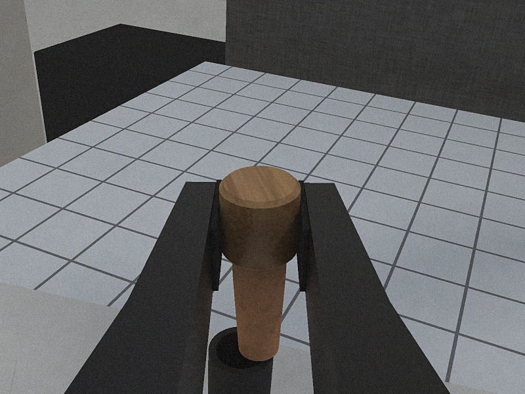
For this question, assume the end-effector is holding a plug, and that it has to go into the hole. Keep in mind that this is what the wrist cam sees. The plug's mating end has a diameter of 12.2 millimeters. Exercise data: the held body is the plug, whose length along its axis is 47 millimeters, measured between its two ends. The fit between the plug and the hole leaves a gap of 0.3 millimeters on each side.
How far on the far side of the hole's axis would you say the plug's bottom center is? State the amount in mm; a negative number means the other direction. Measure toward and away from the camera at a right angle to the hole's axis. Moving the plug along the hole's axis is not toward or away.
-0.1

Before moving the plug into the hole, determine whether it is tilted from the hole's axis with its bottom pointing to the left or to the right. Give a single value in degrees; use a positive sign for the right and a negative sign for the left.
3
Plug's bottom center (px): [258, 345]
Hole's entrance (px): [241, 349]
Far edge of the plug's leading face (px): [259, 331]
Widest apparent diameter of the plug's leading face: 40 px
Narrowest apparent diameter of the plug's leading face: 30 px
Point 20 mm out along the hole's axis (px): [244, 286]
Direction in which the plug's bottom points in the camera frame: [-0.01, 0.86, 0.51]
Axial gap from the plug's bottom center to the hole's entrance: 1.7 mm
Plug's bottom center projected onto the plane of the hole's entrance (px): [258, 350]
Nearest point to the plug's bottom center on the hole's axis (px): [241, 344]
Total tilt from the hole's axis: 3 degrees
